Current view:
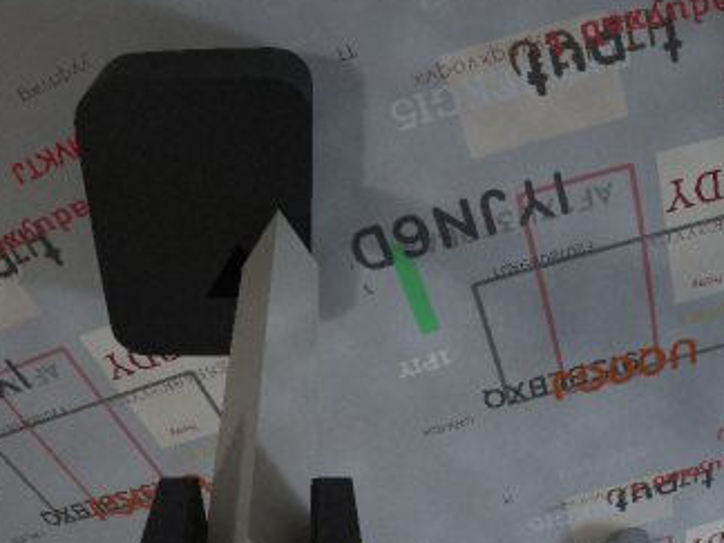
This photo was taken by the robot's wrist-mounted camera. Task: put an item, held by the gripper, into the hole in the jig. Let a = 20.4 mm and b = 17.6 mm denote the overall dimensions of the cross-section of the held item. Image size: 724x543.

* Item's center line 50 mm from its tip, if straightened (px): (270, 371)
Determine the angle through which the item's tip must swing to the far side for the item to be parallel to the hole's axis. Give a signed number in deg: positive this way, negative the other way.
0
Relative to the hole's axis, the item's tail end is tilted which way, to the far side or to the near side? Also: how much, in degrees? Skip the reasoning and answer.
0°
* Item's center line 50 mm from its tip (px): (269, 370)
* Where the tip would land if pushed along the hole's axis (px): (280, 247)
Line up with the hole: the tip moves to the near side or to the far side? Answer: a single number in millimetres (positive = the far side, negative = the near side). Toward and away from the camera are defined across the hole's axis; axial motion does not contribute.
12
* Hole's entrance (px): (240, 279)
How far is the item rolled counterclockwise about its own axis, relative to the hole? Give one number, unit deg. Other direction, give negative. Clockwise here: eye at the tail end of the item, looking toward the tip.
1
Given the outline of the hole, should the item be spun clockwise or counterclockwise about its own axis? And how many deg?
Clockwise, 1°
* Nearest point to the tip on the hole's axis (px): (240, 280)
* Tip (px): (280, 247)
